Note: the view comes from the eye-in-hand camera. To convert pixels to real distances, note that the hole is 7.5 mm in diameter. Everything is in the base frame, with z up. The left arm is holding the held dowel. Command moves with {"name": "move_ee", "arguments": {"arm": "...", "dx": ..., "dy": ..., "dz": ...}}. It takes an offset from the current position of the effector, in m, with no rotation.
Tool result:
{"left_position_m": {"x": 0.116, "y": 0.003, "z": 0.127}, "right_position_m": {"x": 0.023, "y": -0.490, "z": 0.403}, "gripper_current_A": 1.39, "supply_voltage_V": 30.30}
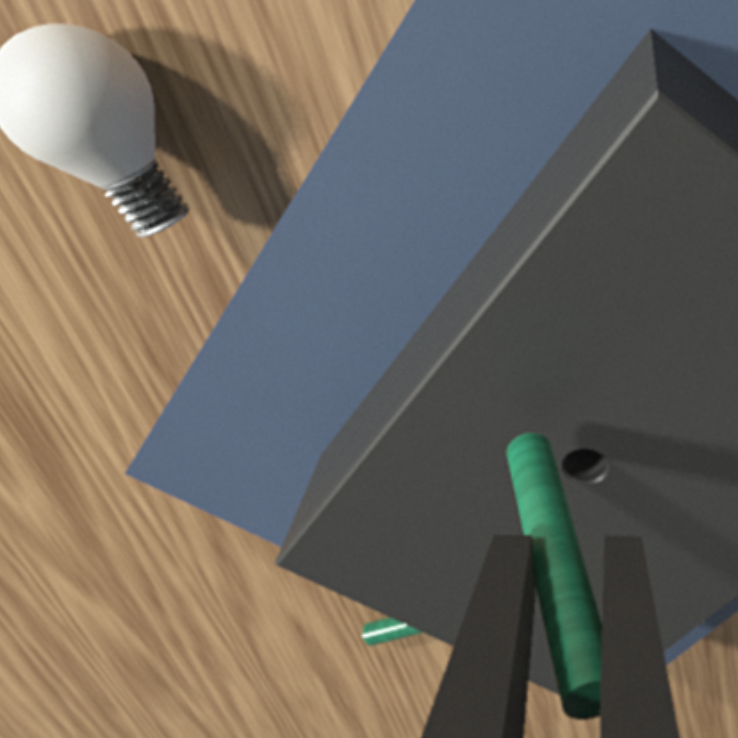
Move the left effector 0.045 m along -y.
{"name": "move_ee", "arguments": {"arm": "left", "dx": 0.000, "dy": -0.045, "dz": 0.000}}
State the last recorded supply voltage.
30.30 V
